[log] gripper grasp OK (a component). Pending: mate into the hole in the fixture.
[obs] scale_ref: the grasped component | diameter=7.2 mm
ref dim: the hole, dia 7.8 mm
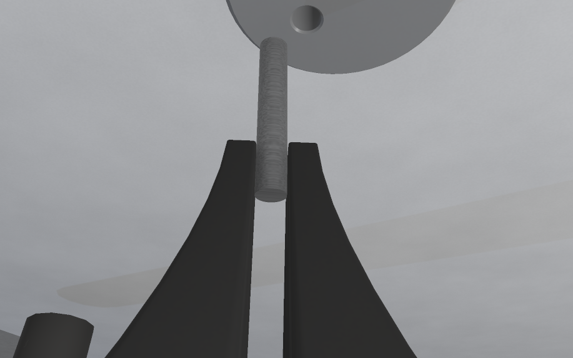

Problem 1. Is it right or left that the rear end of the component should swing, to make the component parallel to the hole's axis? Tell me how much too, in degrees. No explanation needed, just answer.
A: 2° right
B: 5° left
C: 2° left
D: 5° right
C
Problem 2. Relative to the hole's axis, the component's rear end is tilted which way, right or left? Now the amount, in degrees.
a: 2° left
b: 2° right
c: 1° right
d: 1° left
b
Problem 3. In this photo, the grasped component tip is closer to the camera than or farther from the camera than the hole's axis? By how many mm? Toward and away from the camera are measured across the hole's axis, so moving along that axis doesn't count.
Farther, 2 mm
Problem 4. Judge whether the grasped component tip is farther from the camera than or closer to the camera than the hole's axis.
Farther
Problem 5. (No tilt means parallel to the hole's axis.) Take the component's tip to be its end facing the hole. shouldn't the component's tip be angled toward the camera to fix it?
no
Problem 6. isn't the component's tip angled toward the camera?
yes
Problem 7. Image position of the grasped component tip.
(273,47)
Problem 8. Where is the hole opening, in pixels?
(306,20)
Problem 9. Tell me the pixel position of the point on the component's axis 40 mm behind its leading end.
(271,183)
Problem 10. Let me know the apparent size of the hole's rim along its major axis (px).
29 px
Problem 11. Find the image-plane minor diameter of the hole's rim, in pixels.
25 px
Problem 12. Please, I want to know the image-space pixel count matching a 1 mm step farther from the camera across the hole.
3.2
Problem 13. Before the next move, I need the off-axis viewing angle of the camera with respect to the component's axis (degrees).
46°
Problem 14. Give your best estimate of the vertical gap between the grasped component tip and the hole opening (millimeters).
8 mm
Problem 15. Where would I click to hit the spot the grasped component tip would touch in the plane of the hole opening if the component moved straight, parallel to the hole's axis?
(275,25)
